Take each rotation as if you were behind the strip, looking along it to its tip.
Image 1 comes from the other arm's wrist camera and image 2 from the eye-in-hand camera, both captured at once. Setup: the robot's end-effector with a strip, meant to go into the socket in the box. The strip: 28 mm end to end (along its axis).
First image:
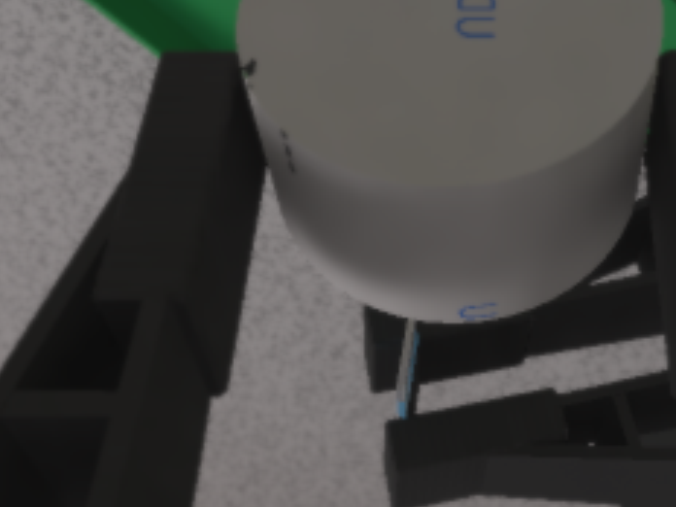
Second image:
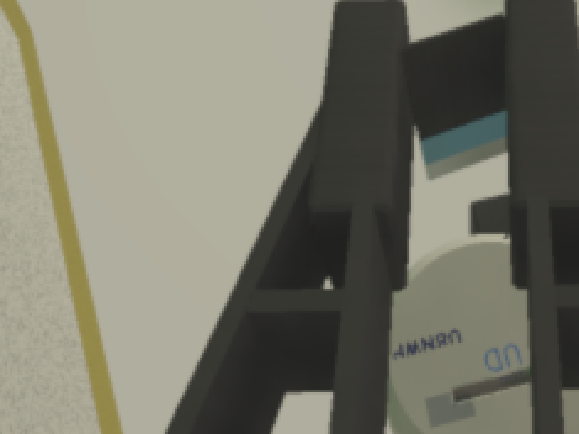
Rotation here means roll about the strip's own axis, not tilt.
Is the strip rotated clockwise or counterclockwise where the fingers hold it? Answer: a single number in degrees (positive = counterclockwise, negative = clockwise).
20
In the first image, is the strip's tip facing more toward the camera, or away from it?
toward
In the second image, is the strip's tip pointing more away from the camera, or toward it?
away
